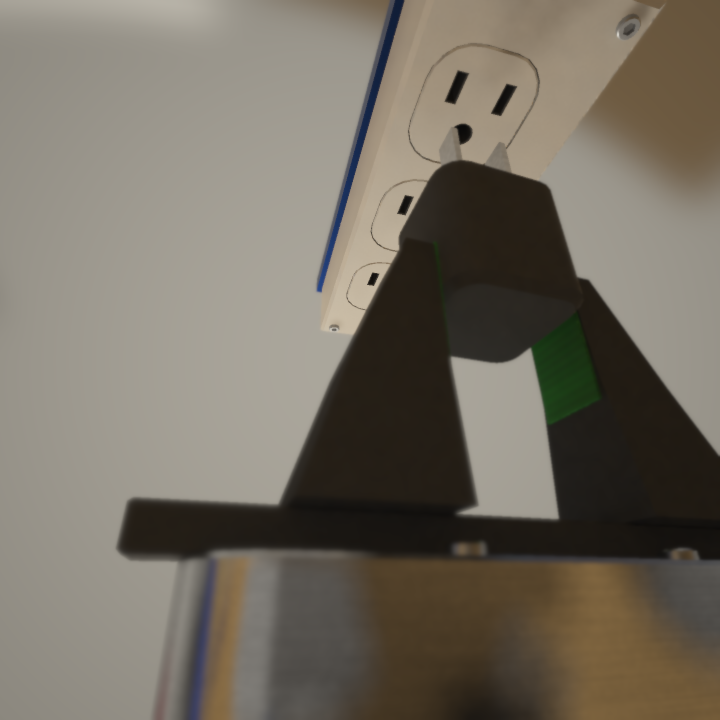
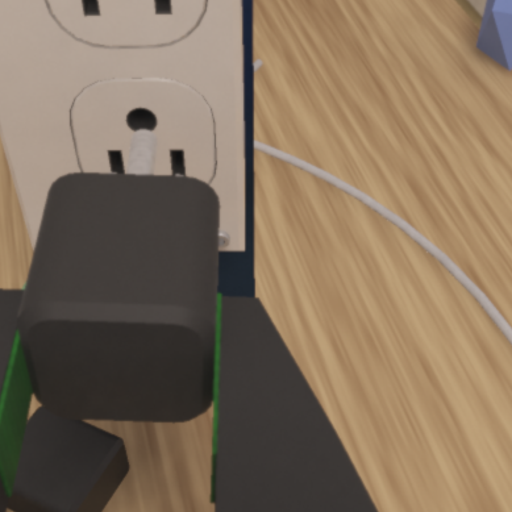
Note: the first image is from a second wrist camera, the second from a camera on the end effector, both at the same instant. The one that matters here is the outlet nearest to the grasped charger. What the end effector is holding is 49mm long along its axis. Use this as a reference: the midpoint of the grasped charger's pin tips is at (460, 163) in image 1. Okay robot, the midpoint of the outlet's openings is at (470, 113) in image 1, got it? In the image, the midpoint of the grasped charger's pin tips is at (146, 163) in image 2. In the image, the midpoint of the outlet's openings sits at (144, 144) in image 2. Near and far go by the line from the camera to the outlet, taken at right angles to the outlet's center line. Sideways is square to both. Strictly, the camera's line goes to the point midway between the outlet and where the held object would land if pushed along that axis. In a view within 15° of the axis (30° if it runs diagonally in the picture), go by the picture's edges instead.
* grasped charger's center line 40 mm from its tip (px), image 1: (483, 292)
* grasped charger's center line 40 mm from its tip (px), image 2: (125, 327)
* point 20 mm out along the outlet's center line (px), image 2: (135, 211)
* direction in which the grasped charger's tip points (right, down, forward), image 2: [0.02, -0.75, 0.66]
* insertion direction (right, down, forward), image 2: [0.02, -0.75, 0.66]
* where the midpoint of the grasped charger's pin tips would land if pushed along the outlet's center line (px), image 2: (151, 122)
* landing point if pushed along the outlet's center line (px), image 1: (455, 131)
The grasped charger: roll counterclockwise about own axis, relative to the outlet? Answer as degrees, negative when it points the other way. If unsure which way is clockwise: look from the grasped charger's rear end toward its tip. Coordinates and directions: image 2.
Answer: -4
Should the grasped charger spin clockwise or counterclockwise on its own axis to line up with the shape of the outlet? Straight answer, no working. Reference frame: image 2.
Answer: counterclockwise
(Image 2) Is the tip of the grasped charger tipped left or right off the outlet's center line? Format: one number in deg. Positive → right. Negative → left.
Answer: 0
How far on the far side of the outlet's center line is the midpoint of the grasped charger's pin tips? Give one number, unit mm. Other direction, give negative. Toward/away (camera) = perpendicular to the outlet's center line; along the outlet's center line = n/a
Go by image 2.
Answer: -6
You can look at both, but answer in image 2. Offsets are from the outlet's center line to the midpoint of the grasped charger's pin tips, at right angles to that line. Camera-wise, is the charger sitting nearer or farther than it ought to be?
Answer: nearer
